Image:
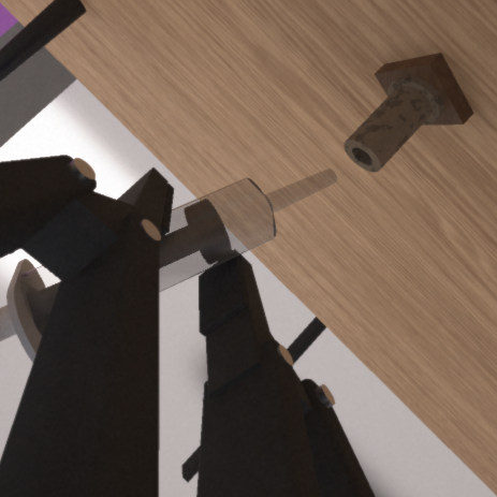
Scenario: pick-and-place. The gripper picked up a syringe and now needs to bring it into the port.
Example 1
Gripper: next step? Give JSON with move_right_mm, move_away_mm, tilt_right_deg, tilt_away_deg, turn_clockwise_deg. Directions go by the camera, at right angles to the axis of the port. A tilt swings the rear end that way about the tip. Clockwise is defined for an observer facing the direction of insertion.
{"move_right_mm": 2.3, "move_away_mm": -3.6, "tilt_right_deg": 20, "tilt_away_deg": 9, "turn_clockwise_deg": 0}
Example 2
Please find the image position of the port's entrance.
[361, 156]
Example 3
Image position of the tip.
[332, 175]
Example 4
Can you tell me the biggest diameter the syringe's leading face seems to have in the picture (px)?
16 px
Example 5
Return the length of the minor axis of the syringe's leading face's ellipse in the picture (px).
8 px
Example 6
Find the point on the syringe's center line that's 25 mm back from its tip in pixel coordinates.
[255, 209]
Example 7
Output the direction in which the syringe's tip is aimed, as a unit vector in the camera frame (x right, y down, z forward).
[0.90, -0.39, 0.21]
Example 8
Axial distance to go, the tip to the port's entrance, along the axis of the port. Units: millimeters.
8.5 mm
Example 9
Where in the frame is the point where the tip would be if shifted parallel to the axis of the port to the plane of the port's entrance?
[351, 155]
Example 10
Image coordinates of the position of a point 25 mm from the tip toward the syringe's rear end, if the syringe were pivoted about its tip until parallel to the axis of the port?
[273, 238]
